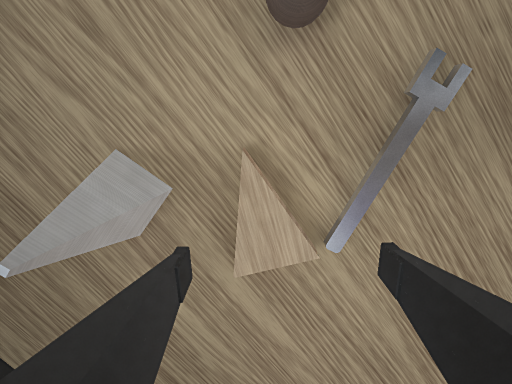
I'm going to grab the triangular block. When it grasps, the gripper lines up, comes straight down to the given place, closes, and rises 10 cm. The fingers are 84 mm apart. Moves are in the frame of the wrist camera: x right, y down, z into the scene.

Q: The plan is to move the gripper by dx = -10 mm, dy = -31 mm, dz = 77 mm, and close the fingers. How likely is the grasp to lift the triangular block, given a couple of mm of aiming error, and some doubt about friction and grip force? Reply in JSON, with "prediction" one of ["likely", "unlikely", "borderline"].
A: {"prediction": "borderline"}
